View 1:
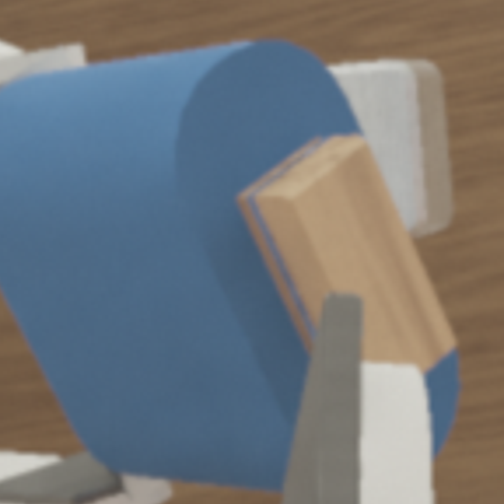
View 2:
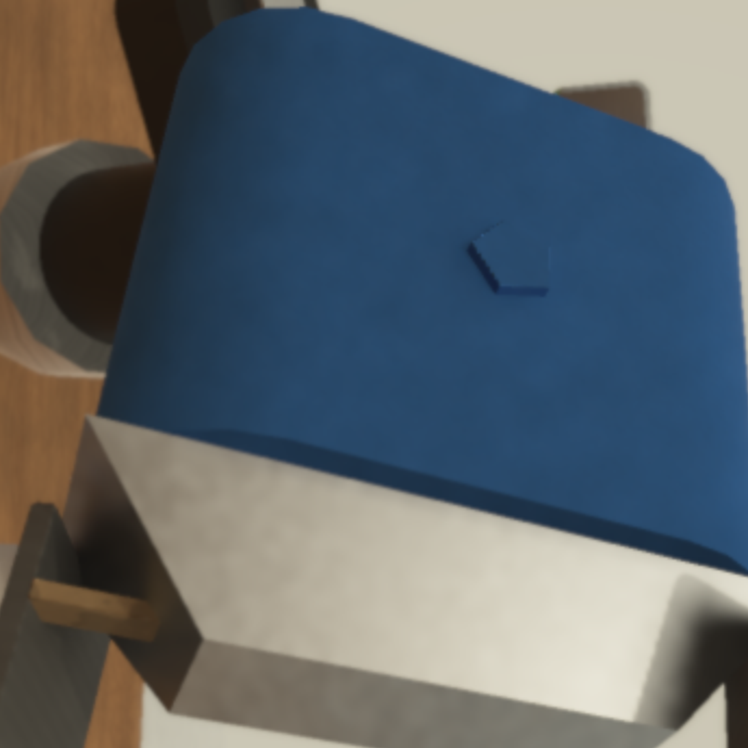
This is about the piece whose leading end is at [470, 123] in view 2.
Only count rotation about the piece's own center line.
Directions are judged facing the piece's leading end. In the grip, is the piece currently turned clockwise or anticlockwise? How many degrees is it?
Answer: Anticlockwise, 19°
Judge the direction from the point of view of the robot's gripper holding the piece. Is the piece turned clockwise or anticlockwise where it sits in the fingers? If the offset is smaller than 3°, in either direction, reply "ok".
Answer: Clockwise
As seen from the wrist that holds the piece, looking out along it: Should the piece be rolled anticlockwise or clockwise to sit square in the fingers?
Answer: Anticlockwise
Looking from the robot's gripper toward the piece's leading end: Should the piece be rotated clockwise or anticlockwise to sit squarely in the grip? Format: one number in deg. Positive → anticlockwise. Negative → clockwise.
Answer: 19
